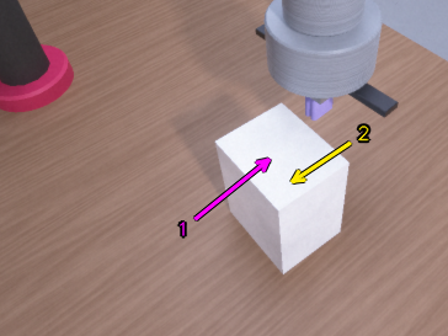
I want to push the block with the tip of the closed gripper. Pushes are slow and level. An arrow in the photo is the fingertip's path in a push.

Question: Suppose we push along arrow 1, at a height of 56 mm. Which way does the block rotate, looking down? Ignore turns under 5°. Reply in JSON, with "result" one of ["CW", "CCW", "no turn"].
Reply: {"result": "CW"}
